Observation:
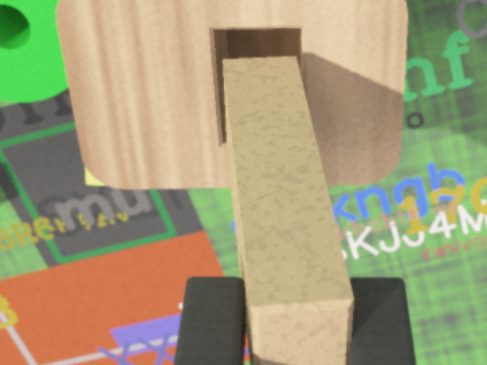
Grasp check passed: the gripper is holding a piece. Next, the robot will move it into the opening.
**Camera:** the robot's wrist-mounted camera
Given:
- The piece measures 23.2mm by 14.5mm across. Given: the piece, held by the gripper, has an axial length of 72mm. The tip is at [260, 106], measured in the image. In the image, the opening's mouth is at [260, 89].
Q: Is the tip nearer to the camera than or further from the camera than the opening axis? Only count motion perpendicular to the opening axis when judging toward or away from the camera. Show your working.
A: Tip at [260, 106], opening at [260, 89]
Gap along the axis ≈ 4.2 mm
Pushed straight in, it lands at [260, 96]
Its miss has a component of 6.3 px further from the camera
Scale that way ≈ 4.27 px/mm
Offset = 6.3 / 4.27 = 1.5 mm
=> Further
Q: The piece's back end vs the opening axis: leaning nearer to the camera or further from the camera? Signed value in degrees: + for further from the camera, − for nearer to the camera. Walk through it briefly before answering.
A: If it were straight, the piece would be seen about 29° from end-on
It's seen about 32° from end-on
Its back end leans 32 - 29 = 3° further from the camera, so its tip points nearer to the camera
=> 3
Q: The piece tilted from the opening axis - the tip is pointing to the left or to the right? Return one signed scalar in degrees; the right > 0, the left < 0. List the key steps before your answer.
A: Tip at [260, 106]
50 mm back along its center line: [286, 266]
If it were straight, that would be at [250, 255]
The difference has a component of 37.3 px to the right
At about 6.1 px/mm, that's 37.3 / 6.1 = 6.1 mm
Its back end leans asin(6.1 / 50) = 7° that way, so its tip points to the left
=> -7
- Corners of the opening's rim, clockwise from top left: [213, 31], [301, 29], [304, 143], [222, 145]
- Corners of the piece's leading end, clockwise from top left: [227, 61], [291, 58], [290, 147], [231, 151]
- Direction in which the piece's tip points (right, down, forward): [-0.14, -0.64, 0.76]
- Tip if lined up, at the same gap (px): [259, 99]
